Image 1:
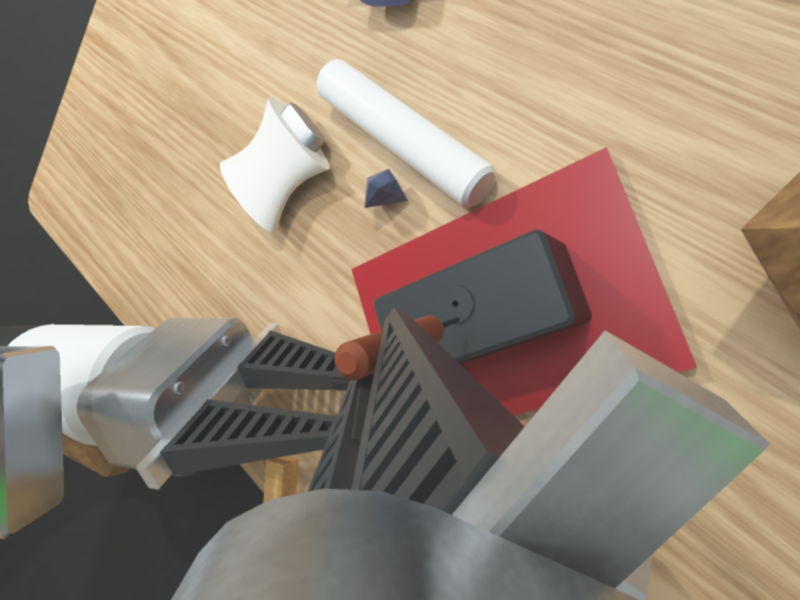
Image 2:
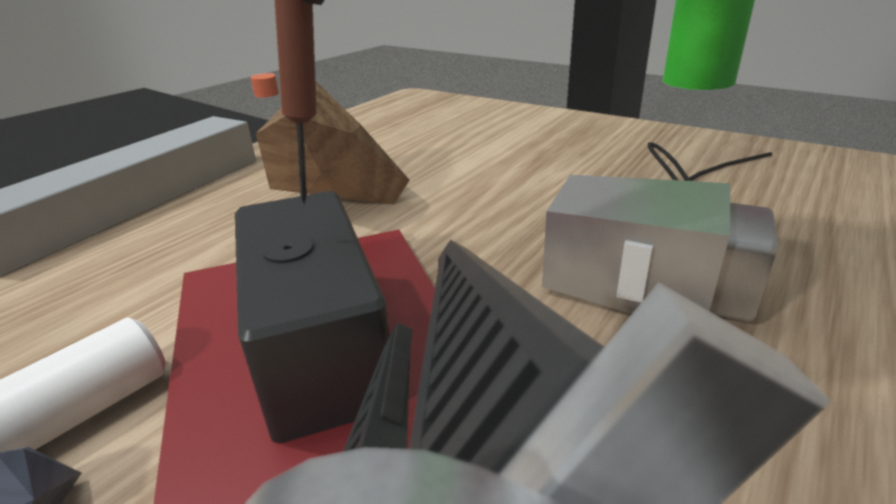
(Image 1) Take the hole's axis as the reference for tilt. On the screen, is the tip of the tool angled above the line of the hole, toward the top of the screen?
Yes

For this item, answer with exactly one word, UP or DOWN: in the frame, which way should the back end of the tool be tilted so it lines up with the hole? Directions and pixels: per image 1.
UP

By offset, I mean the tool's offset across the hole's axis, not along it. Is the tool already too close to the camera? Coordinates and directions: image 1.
Yes

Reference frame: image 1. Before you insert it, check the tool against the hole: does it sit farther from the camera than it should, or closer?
Closer

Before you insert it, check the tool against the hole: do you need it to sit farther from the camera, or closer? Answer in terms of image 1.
Farther

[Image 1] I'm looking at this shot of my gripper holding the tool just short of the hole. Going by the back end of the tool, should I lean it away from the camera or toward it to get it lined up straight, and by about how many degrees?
Away from the camera, 3°

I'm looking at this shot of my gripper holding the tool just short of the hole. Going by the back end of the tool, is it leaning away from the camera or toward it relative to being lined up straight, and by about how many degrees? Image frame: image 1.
Toward the camera, 3°

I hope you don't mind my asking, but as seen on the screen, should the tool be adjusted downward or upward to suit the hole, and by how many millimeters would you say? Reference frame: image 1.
Upward, 5.3 mm

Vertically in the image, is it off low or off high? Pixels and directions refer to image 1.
Low

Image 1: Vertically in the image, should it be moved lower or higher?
Higher
